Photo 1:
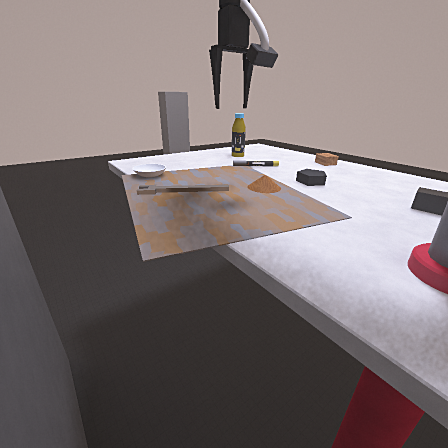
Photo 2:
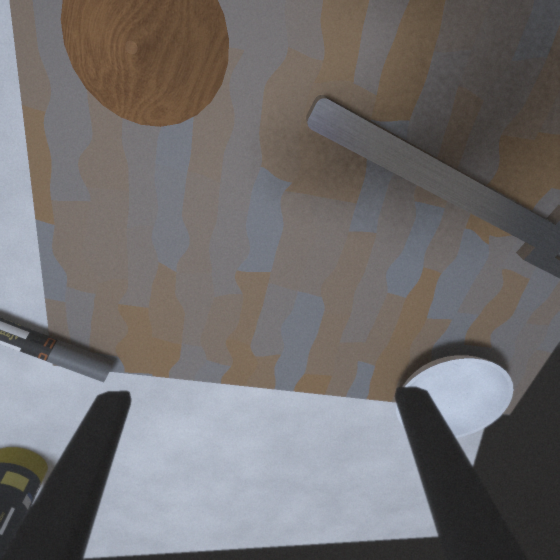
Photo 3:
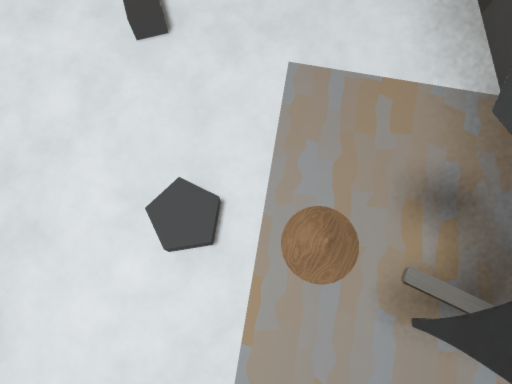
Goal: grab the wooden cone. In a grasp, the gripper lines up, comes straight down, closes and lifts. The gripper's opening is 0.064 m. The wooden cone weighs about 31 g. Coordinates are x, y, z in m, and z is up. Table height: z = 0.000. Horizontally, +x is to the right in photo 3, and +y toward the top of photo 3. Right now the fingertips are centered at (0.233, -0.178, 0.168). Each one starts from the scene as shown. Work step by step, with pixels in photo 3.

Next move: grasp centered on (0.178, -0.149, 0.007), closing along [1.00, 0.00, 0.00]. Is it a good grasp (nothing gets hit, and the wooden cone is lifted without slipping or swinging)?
Open fingertips: (291, 279) and (357, 279)
Their height above the table: 0.007 m
Way in: clear.
Between the pads: nothing. They close 0.001 m short of it.
Answer: No

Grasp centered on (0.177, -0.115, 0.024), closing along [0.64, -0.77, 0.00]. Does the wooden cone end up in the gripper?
Open fingertips: (302, 216) and (348, 267)
Their height above the table: 0.024 m
Way in: clear.
The fingers overlap it by 0.005 m from their tips.
They meet a corner or a slope.
That's too steep for friction to hold.
Answer: No.
